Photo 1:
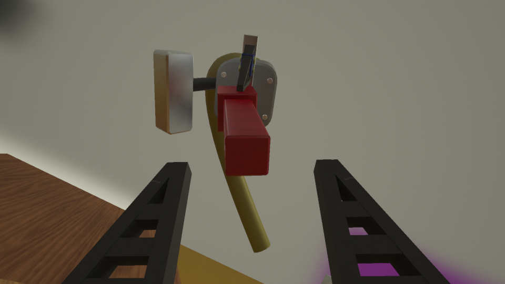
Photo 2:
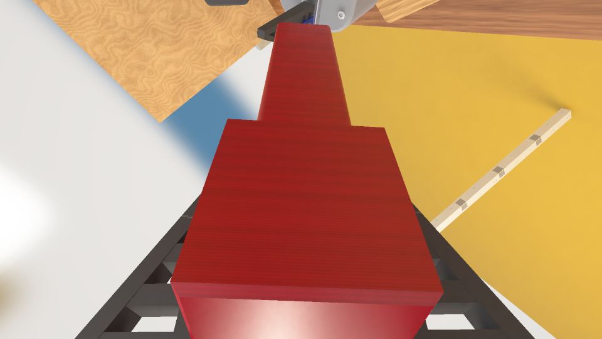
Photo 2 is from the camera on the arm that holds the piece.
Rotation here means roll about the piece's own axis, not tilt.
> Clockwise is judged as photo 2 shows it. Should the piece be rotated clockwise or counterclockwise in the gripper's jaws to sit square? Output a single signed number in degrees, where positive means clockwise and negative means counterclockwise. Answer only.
-5
